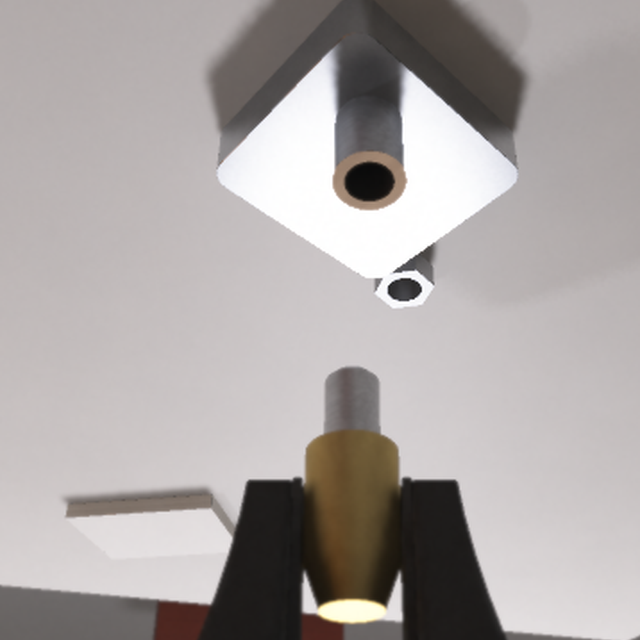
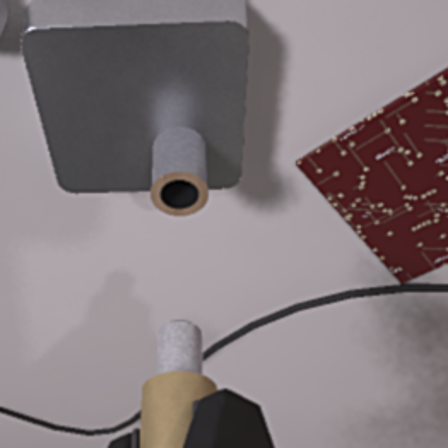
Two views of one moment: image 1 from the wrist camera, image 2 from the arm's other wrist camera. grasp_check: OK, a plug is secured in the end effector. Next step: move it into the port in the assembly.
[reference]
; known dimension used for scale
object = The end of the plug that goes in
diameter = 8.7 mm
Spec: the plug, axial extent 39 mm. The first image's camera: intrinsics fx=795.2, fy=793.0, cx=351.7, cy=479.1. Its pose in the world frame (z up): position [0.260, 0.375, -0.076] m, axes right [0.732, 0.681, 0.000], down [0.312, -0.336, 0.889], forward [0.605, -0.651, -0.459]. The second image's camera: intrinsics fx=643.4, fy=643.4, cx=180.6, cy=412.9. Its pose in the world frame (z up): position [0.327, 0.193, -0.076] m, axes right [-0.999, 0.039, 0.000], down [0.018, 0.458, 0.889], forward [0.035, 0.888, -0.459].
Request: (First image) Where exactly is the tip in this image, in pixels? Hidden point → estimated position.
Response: [352, 377]
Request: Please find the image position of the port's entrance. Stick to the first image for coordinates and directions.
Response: [369, 182]
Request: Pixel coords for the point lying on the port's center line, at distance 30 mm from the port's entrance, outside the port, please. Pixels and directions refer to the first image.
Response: [371, 313]
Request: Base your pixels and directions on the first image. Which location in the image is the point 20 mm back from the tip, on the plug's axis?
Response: [352, 488]
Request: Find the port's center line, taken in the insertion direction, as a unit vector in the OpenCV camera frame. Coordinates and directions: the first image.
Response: [0.00, -0.89, 0.46]
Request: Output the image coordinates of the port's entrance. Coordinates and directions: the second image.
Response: [179, 194]
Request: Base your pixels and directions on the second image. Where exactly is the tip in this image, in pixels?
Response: [179, 328]
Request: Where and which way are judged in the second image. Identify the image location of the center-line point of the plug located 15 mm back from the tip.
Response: [179, 395]
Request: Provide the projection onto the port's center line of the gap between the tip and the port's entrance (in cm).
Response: 4.0
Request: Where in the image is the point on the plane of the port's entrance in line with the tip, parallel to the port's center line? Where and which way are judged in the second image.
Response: [180, 180]
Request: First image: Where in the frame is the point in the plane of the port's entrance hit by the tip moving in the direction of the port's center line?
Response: [352, 194]
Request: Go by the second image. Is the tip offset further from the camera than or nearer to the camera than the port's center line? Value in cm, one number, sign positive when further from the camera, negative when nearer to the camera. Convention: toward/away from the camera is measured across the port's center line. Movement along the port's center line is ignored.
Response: -0.4
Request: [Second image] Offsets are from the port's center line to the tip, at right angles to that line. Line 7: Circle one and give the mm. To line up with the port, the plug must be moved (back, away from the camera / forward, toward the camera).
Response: Back, away from the camera, 4 mm
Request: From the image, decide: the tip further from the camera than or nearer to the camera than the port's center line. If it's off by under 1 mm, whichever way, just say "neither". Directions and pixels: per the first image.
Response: further
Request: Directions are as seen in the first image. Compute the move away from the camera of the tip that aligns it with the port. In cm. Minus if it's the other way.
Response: -0.3
